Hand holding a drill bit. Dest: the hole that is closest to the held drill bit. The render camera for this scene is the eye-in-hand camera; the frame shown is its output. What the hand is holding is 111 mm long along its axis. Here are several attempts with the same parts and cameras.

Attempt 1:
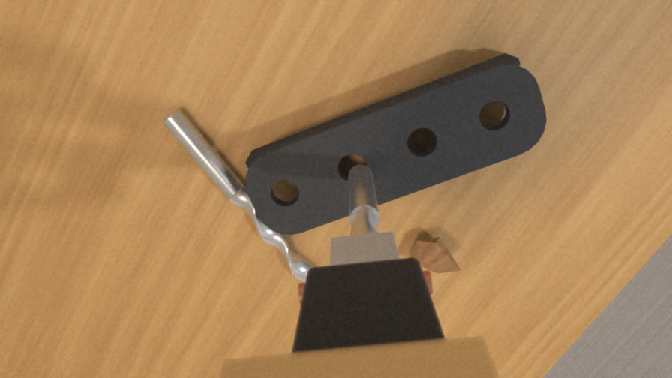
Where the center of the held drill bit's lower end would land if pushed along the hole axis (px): (359, 169)
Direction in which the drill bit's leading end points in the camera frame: [0.01, -0.34, 0.94]

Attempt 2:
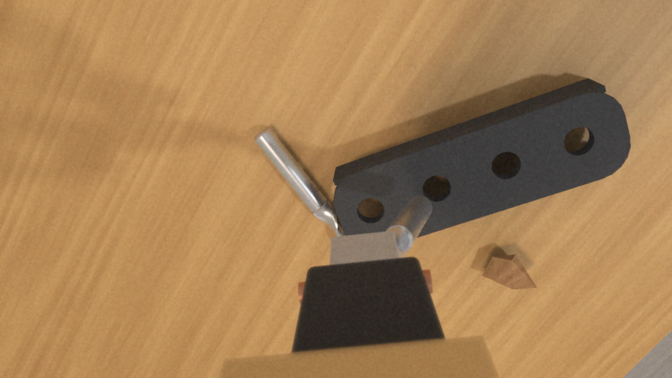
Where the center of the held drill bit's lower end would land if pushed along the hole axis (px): (417, 189)
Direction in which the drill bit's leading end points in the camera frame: [0.31, -0.21, 0.93]

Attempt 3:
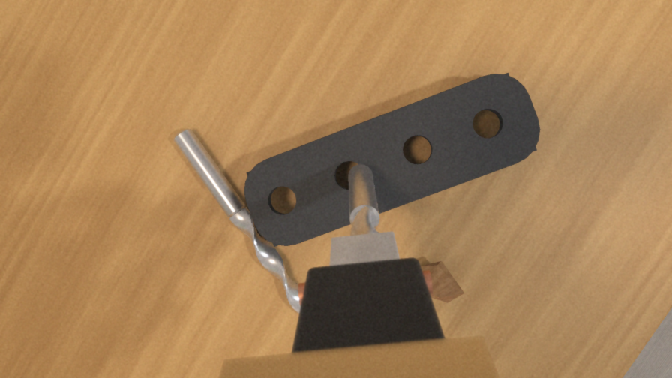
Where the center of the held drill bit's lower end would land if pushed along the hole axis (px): (361, 175)
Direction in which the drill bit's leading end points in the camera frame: [0.01, -0.34, 0.94]

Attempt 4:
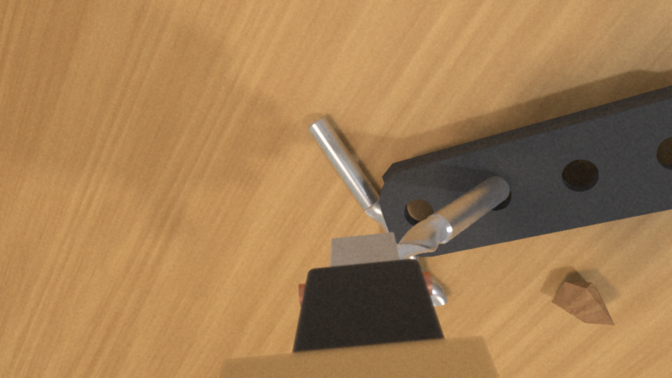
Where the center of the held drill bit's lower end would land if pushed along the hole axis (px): (498, 185)
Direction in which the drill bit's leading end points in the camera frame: [0.63, -0.29, 0.72]

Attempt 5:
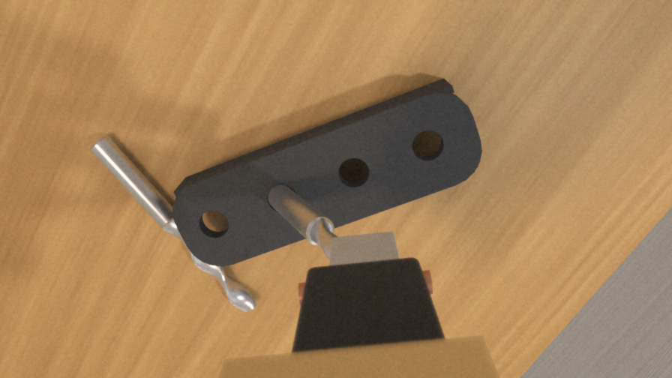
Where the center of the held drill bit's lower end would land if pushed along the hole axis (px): (279, 194)
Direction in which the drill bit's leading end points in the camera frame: [-0.39, -0.24, 0.89]
